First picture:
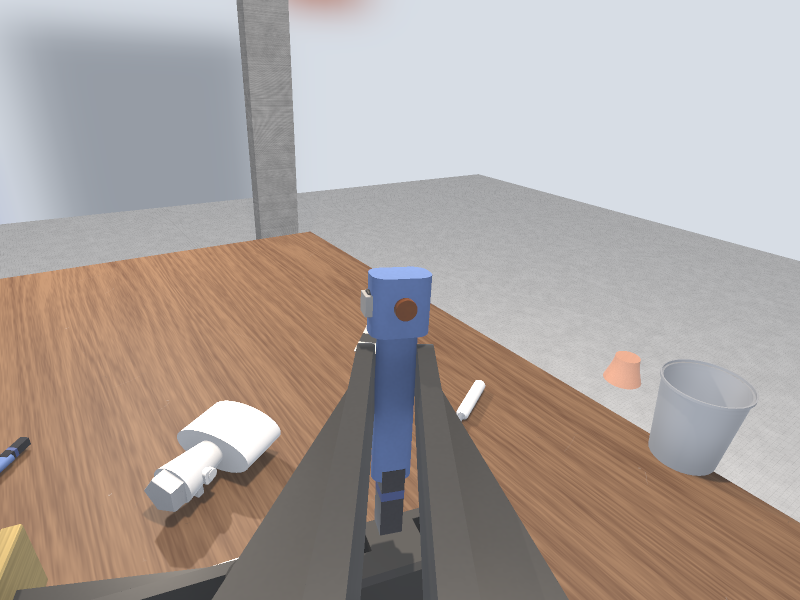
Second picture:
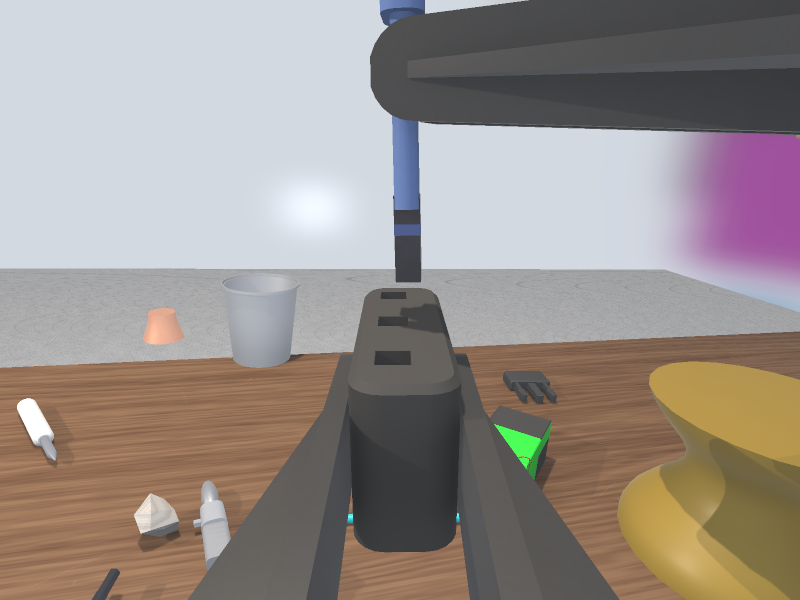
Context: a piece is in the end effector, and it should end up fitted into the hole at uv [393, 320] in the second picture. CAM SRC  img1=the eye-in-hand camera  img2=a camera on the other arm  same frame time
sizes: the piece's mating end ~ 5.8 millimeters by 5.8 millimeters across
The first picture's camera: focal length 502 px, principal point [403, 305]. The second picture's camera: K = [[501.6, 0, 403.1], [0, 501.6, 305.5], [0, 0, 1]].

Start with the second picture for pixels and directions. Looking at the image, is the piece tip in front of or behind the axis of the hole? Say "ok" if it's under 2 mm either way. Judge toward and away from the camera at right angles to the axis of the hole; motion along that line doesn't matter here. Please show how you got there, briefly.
The second picture: tip at [408, 279], hole at [393, 320]
The first picture: tip at [387, 525], hole at [356, 544]
Let g be the gap along the axis, d the offset away from the second picture's camera, and s the offset to the right in the second picture
s ≈ 3.6 mm
In the second picture it looks 9.6 mm out along the axis: 0.95 g + 0.32 d - 0.01 s = 9.6
In the first picture it looks 8.3 mm across the axis (right is positive): 0.97 d + 0.26 s = 8.3
Solving: g = 7.6 mm, d = 7.6 mm
Answer: behind

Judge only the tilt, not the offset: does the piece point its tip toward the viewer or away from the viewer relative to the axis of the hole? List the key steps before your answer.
Tip at [408, 279]
50 mm back along its center line: [403, 45]
If it were straight, that would be at [409, 43]
The difference has a component of 1.7 px away from the viewer
At about 0.98 px/mm, that's 1.7 / 0.98 = 1.7 mm
Its back end leans asin(1.7 / 50) = 2° that way, so its tip points toward the viewer
Answer: toward

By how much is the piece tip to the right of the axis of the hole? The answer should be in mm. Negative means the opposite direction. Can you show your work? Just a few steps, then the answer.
Tip at [408, 279], hole at [393, 320]
Gap along the axis ≈ 7.5 mm
Pushed straight in, it lands at [408, 310]
Its miss has a component of 15.5 px to the right
Scale that way ≈ 4.31 px/mm
Offset = 15.5 / 4.31 = 3.6 mm
Answer: 3.6

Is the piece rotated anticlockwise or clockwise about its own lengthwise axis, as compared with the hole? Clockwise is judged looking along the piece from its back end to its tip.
clockwise

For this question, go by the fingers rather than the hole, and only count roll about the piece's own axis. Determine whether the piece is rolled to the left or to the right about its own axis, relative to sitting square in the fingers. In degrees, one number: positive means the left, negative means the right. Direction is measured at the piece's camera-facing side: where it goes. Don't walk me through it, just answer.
-16

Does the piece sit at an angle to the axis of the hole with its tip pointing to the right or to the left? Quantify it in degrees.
1 degree right
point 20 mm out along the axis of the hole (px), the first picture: [355, 485]
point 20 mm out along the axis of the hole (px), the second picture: [392, 231]
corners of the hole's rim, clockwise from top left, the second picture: [379, 316], [407, 316], [408, 325], [378, 325]
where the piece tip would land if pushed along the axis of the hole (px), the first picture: [387, 547]
